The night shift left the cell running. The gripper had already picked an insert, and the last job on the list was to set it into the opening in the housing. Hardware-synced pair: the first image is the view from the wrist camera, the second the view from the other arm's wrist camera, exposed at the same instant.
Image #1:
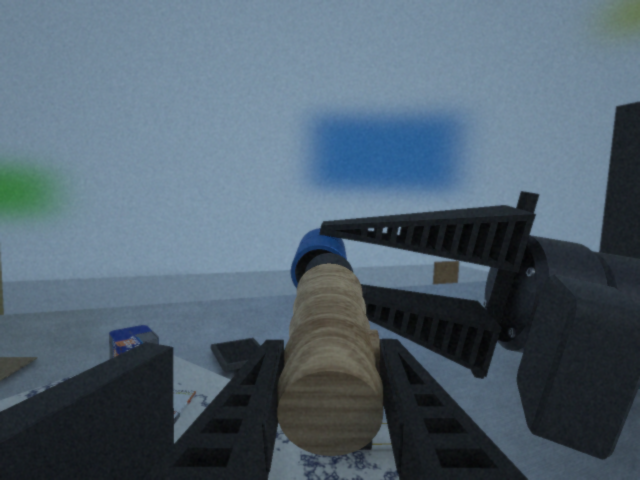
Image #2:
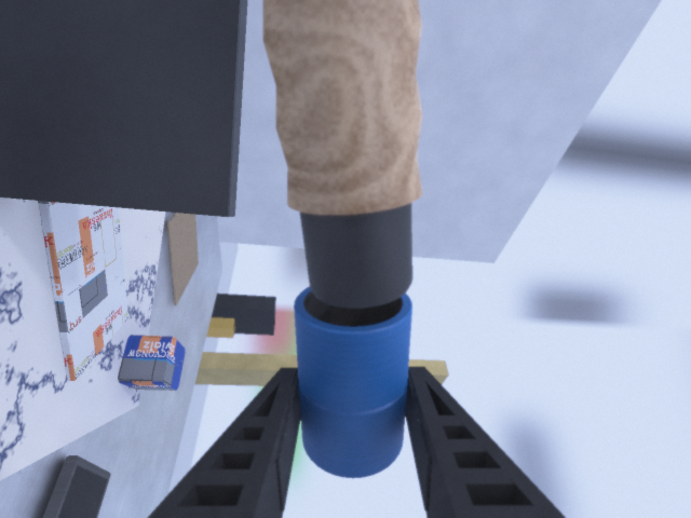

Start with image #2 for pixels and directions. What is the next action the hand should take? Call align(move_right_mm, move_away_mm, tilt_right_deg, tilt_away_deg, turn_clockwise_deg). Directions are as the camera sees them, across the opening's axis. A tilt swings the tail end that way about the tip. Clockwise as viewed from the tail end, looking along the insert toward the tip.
align(-1.9, 4.7, 5, 1, 0)
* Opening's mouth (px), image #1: (319, 272)
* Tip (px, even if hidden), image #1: (329, 275)
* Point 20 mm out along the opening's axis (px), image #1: (318, 286)
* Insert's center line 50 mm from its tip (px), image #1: (329, 332)
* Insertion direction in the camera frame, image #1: [0.03, -0.22, 0.97]
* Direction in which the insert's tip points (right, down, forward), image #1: [0.02, -0.30, 0.95]
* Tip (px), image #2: (361, 283)
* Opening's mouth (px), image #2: (353, 300)
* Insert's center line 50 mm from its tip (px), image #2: (342, 37)
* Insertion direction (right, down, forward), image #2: [0.00, 0.93, 0.37]
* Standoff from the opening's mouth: 7 mm
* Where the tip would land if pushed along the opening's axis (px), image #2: (360, 309)
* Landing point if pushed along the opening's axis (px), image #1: (329, 270)
